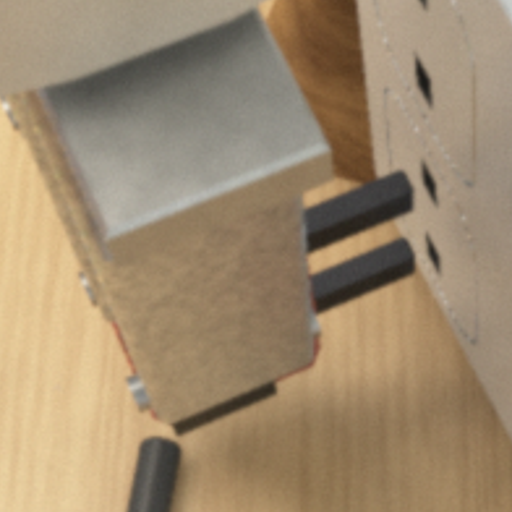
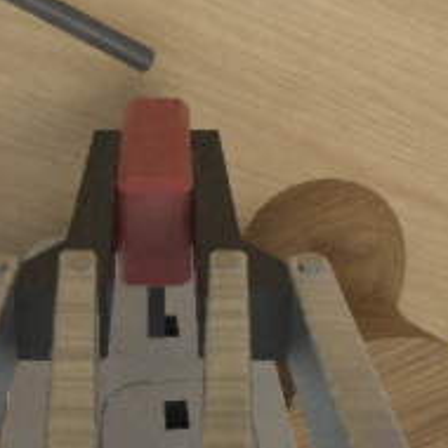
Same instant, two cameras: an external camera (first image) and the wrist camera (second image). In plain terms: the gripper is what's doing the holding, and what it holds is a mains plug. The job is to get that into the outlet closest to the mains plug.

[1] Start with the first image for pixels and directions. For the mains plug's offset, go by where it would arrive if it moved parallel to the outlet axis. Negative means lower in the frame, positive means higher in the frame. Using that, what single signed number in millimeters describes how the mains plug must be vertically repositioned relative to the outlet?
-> -1 mm

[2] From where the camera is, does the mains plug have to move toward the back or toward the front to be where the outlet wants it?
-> back
